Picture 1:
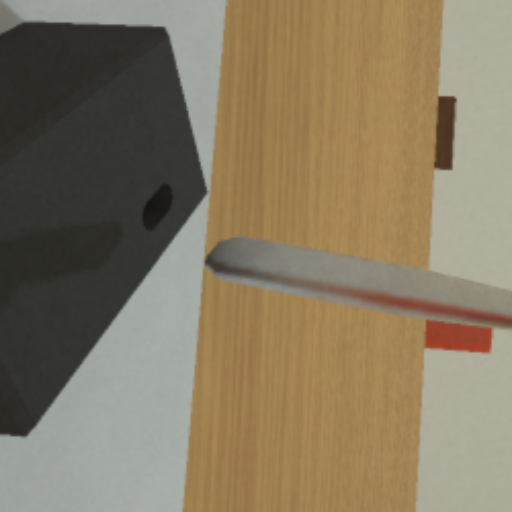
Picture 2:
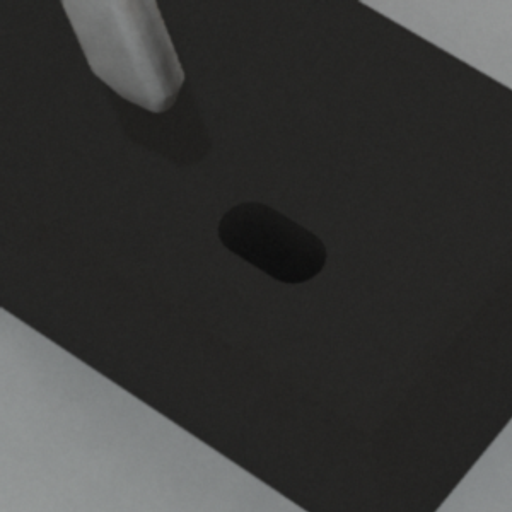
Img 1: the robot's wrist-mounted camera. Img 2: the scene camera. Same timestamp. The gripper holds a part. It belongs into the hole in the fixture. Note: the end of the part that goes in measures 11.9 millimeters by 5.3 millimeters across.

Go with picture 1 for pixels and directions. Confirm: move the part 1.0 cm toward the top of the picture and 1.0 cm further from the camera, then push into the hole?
Not yet. Tilt the part's tail end 6 deg toward the top of the picture and 7 deg further from the camera, pivoting on its leading end. Then make that move, and push it straight in.
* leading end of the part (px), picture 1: (214, 254)
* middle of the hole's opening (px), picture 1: (158, 206)
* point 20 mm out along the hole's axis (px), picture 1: (240, 212)
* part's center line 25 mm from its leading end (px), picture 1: (321, 274)
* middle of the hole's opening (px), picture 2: (272, 242)
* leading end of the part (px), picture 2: (147, 95)
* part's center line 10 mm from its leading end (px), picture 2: (120, 31)
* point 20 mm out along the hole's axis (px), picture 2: (251, 140)
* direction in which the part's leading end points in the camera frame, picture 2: [0.13, 0.55, 0.83]
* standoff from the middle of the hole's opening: 1.9 cm
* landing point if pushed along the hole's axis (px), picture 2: (173, 194)
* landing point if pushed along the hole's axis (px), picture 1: (130, 248)
